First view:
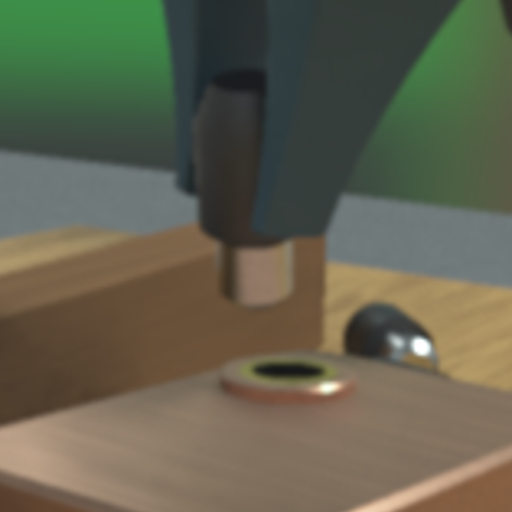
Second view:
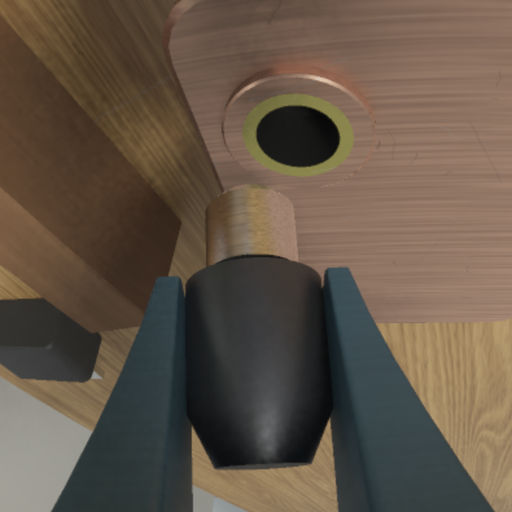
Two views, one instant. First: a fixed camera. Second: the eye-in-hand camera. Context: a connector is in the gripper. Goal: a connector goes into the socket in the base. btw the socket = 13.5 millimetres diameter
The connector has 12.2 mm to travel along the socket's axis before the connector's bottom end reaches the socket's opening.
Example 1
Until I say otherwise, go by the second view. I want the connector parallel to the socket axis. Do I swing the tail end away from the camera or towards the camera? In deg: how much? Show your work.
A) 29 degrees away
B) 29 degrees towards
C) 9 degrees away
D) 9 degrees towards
If it were straight, the connector would be seen about 49° from end-on
It's seen about 58° from end-on
Its tail end leans 58 - 49 = 9° away from the camera, so its tip points towards the camera
Answer: D
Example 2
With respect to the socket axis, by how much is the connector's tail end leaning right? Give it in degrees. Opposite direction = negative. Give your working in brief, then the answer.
Tip at (248, 201)
30 mm back along its center line: (259, 401)
If it were straight, that would be at (217, 389)
The difference has a component of 43.4 px right
At about 8.03 px/mm, that's 43.4 / 8.03 = 5.4 mm
Its tail end leans asin(5.4 / 30) = 10° that way, so its tip points left
Answer: +10
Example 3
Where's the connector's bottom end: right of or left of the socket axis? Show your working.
Tip at (248, 201), socket at (297, 137)
Gap along the axis ≈ 12.2 mm
Pushed straight in, it lands at (258, 146)
Its miss has a component of 37.8 px left
Scale that way ≈ 6.21 px/mm
Offset = 37.8 / 6.21 = 6.1 mm
Answer: Left
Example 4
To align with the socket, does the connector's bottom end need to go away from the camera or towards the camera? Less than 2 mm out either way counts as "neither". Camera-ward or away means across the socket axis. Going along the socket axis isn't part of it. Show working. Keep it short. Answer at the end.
The second view: tip at (248, 201), socket at (297, 137)
The first view: tip at (255, 298), socket at (288, 371)
Let g be the gap along the axis, d the offset away from the second view's camera, and s the offset to the right in the second view
s ≈ -6.1 mm
In the second view it looks 10.2 mm out along the axis: 0.66 g + 0.75 d + 0.04 s = 10.2
In the first view it looks 12.6 mm out along the axis: 0.97 g - 0.14 d - 0.21 s = 12.6
Solving: g = 12.1 mm, d = 3.2 mm
Answer: Towards
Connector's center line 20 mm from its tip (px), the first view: (252, 190)
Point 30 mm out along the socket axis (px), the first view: (290, 200)
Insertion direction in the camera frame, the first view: [-0.04, 0.92, 0.40]
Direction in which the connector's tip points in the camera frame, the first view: [-0.02, 0.80, 0.60]
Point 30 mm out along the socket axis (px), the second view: (280, 297)
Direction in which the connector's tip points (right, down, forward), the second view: [-0.05, -0.94, 0.34]
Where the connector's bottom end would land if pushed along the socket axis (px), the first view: (255, 365)
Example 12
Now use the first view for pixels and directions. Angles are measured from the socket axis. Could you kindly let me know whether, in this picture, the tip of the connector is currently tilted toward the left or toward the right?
The tip is tilted toward the right.
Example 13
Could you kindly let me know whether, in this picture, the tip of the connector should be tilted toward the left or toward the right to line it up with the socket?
The tip should be tilted toward the left.
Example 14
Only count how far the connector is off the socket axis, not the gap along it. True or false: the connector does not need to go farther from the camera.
True
